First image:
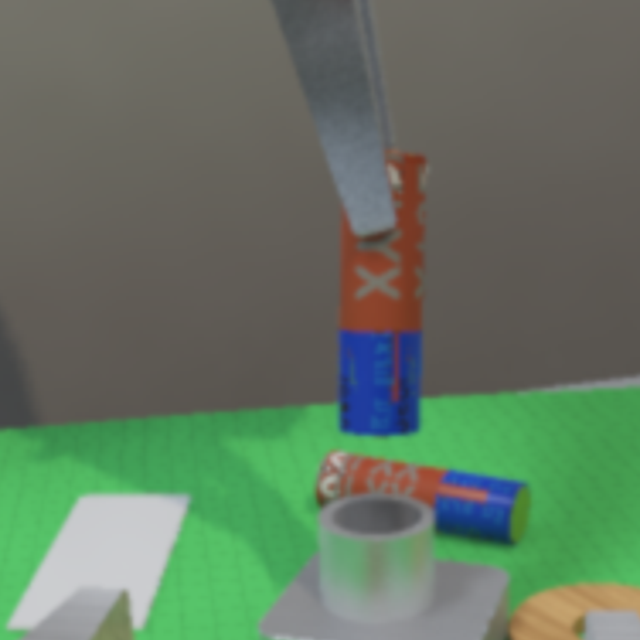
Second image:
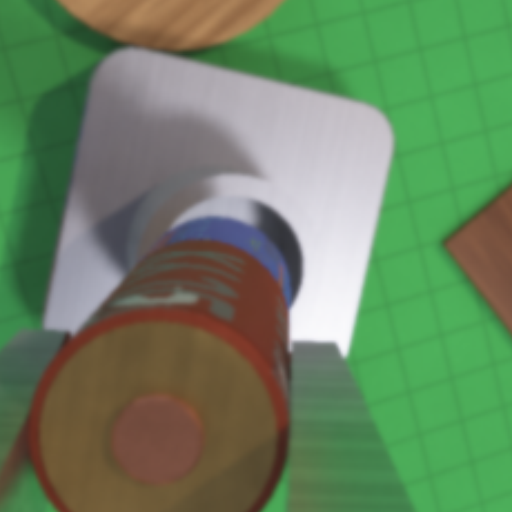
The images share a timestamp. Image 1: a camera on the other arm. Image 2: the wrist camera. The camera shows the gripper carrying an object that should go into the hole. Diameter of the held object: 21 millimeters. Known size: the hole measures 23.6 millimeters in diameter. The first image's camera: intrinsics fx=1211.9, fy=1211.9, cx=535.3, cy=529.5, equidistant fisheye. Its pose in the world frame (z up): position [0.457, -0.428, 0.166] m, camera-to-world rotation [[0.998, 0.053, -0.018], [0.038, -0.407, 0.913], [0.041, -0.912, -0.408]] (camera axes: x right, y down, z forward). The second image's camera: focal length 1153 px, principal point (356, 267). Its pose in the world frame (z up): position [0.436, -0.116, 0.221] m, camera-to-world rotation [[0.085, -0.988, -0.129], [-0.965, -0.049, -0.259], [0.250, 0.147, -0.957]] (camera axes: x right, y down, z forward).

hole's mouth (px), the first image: (376, 515)
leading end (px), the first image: (379, 431)
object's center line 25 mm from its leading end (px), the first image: (380, 333)
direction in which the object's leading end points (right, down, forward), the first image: [-0.03, 0.97, 0.22]
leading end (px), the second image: (215, 290)
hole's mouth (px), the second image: (231, 269)
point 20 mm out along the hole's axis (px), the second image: (252, 290)
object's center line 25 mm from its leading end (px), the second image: (201, 325)
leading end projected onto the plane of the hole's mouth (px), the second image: (197, 267)
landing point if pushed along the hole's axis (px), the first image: (379, 507)
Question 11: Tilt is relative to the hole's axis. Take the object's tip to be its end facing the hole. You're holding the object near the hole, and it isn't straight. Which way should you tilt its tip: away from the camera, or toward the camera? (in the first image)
away
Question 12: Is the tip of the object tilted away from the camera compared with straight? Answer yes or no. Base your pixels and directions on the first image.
no
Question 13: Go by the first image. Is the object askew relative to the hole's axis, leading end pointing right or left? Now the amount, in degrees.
1° left
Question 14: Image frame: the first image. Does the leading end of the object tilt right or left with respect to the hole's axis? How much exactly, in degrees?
1° left
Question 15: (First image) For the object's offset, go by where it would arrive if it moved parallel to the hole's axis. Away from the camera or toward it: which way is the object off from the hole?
away
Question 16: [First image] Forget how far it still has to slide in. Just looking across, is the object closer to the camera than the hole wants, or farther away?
farther away
